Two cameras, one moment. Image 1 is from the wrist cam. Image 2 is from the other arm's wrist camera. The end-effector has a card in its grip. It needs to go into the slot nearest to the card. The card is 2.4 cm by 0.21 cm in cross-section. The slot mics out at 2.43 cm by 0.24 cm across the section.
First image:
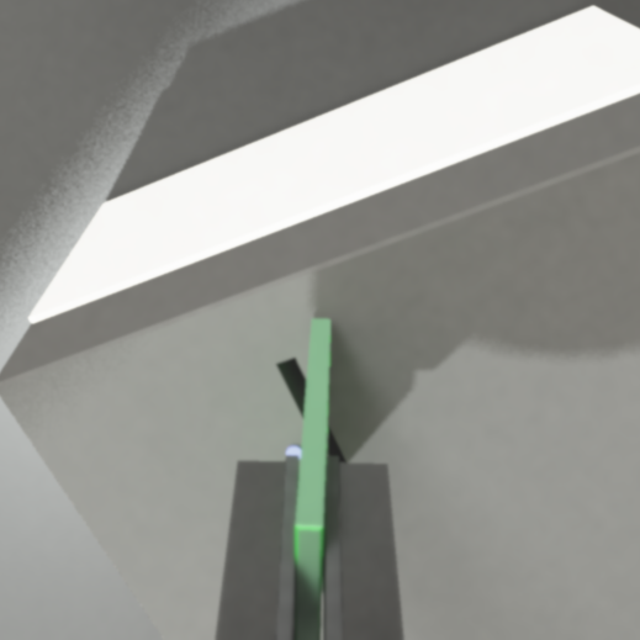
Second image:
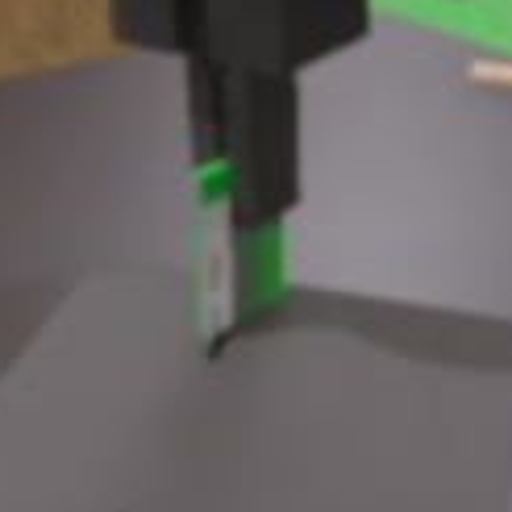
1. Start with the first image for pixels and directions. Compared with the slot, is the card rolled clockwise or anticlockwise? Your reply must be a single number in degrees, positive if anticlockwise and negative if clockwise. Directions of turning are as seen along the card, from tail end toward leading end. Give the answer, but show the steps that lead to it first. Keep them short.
Across its leading end, its midline runs from (310, 407) to (328, 408)
Matched to the slot, that would run from (311, 410) to (327, 405)
So it's rolled about 23° clockwise
Answer: -23
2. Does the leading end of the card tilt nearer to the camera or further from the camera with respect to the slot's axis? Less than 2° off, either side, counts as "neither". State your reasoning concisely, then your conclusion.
If it were straight, the card would be seen about 35° from end-on
It's seen about 36° from end-on
Its tail end leans 36 - 35 = 1° further from the camera, so its leading end points nearer to the camera
Answer: neither
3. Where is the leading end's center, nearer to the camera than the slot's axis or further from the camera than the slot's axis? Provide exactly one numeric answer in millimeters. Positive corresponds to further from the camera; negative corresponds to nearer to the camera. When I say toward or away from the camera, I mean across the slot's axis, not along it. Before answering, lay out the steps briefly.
The first image: leading end at (319, 407), slot at (325, 441)
The second image: leading end at (241, 315), slot at (228, 327)
Let g be the gap along the axis, d the offset away from the first image's camera, and s the offset to the right in the first image
s ≈ -0.7 mm
In the first image it looks -3.8 mm out along the axis: 0.6 g + 0.8 d = -3.8
In the second image it looks 2.5 mm out along the axis: 0.88 g - 0.39 d - 0.29 s = 2.5
Solving: g = 0.4 mm, d = -5.0 mm
Answer: -5.0
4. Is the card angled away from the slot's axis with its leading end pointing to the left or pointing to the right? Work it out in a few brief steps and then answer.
Leading end at (319, 407)
30 mm back along its center line: (308, 618)
If it were straight, that would be at (318, 615)
The difference has a component of 10.0 px to the left
At about 11.9 px/mm, that's 10.0 / 11.9 = 0.8 mm
Its tail end leans asin(0.8 / 30) = 2° that way, so its leading end points to the right
Answer: Right
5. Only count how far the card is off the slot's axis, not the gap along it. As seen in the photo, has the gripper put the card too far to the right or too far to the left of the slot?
It has put it too far to the left.
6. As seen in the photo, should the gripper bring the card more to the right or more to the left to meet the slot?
It should bring it more to the right.
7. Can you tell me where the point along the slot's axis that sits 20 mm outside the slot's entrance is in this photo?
(326, 568)
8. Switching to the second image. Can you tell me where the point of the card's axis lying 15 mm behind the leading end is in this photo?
(240, 242)
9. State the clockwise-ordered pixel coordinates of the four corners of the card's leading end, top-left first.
(196, 337), (274, 290), (283, 293), (205, 341)
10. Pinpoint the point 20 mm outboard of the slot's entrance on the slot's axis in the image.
(229, 229)
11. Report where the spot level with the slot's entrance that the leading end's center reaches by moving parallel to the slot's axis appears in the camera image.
(241, 316)
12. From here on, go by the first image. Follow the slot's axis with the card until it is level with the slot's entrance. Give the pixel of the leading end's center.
(319, 406)
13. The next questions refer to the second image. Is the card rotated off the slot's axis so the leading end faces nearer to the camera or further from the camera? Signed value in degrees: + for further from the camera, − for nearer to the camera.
0
